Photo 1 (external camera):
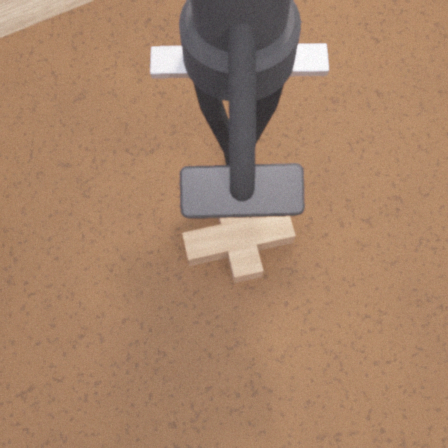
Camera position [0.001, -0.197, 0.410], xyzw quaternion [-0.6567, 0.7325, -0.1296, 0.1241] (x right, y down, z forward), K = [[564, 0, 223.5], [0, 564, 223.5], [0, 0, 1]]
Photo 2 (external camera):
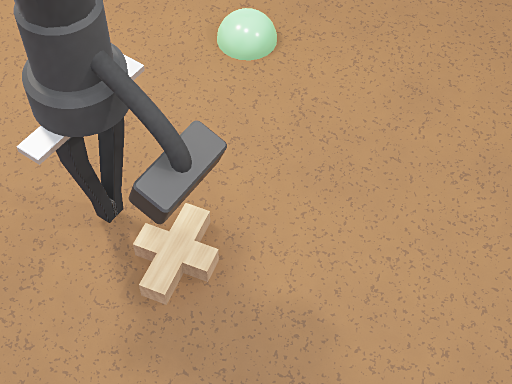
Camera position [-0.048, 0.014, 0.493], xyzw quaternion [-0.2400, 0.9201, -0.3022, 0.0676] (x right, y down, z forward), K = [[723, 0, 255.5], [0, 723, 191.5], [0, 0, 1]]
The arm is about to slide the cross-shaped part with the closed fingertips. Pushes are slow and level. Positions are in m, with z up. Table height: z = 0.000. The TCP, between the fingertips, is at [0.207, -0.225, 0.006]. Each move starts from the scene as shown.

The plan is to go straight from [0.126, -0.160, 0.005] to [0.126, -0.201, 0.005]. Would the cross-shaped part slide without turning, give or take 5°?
No

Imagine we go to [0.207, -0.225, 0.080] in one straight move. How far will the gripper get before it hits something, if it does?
All the way

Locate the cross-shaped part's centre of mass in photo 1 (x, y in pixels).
[238, 237]

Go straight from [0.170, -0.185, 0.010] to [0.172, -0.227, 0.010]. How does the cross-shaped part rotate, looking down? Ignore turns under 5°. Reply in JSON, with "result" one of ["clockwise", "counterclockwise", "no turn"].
{"result": "clockwise"}

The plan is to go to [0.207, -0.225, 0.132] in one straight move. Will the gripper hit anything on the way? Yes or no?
No

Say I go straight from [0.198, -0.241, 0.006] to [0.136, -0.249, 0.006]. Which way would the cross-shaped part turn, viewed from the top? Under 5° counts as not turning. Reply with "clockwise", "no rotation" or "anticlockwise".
clockwise

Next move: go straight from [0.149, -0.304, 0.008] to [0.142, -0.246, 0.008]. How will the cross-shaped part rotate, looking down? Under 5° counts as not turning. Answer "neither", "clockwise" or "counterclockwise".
neither

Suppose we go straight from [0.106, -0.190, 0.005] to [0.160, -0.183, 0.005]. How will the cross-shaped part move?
It slides, and turns clockwise by about 45° (seen from above).

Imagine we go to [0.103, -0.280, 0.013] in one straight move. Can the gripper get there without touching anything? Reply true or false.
false

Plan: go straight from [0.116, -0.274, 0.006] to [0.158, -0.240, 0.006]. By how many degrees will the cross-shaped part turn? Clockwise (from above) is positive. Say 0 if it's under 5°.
-41
